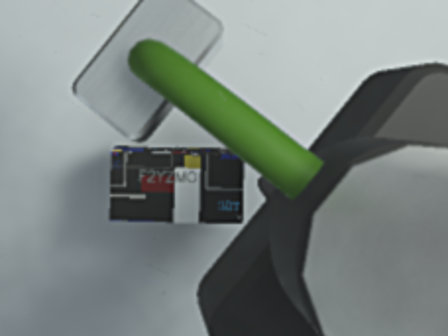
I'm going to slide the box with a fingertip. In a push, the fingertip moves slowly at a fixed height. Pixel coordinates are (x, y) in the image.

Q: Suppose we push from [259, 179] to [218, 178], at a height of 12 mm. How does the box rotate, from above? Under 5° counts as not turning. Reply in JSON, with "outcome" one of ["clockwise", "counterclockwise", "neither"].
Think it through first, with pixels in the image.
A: In the image, it goes mostly left.
The center of mass is at [173, 181]. Projected to the push's height, it's at [171, 177].
The push's line passes through the center of mass.
Pushing left, through the center of mass, slides it with almost no turn.
Answer: {"outcome": "neither"}
